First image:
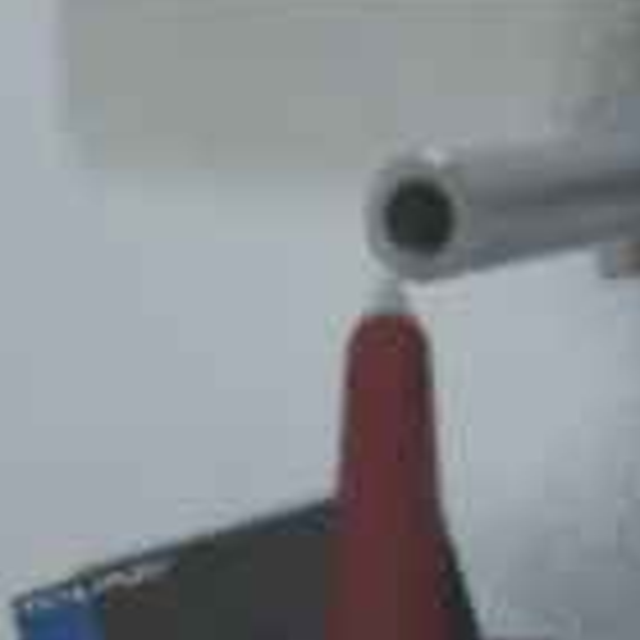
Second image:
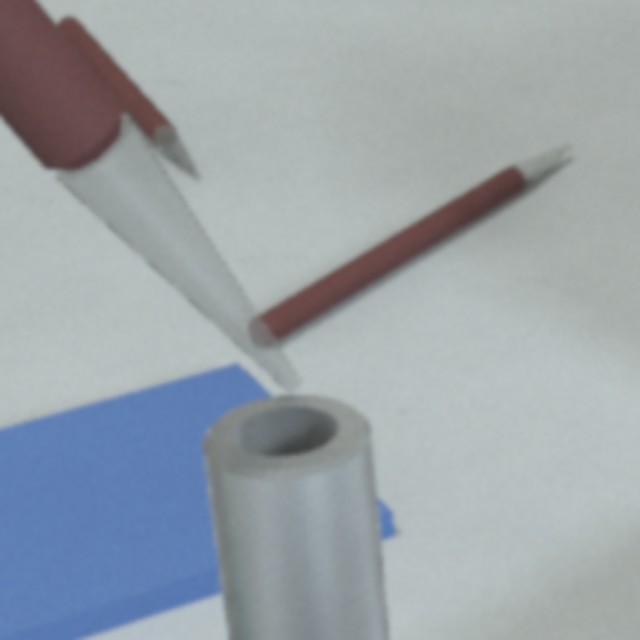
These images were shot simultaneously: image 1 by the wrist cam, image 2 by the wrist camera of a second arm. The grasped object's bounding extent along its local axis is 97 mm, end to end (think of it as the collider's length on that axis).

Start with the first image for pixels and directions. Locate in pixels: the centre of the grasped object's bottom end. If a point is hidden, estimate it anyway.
(388, 272)
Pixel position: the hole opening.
(418, 218)
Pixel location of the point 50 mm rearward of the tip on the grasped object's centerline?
(388, 536)
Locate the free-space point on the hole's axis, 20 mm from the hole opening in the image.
(271, 239)
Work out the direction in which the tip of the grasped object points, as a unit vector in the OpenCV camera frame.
[0.00, -0.21, 0.98]
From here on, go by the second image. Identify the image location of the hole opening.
(286, 431)
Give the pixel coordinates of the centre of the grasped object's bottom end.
(294, 386)
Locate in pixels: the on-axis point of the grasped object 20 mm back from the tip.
(80, 133)
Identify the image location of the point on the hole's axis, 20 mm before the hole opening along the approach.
(250, 107)
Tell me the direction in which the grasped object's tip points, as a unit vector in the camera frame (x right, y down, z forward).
[0.50, 0.68, 0.53]
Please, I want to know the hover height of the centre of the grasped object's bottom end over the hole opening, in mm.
0.4 mm
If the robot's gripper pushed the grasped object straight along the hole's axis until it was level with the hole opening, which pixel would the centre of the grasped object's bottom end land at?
(295, 393)
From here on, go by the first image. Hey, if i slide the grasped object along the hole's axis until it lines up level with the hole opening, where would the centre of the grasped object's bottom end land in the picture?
(391, 271)
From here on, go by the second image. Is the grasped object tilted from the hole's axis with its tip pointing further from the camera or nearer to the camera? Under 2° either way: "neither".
neither
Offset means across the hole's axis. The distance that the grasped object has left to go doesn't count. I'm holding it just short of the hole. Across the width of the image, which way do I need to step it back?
To the left.
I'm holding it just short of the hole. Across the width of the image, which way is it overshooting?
To the right.
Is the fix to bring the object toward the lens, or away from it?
Toward the lens, 4.6 mm.
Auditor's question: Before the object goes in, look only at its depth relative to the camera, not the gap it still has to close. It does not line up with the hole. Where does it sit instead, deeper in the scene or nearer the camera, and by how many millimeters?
Deeper in the scene, 4.6 mm
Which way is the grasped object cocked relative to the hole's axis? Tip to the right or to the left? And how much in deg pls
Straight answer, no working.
right, 30°
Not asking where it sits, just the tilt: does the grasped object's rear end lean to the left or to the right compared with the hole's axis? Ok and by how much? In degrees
left, 30°
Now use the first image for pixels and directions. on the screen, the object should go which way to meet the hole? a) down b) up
b
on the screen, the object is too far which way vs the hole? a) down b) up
a
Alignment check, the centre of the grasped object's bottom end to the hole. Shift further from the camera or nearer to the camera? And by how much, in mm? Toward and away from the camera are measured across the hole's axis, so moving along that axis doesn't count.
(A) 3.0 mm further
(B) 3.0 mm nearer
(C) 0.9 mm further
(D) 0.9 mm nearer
B
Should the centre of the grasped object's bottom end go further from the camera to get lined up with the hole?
no
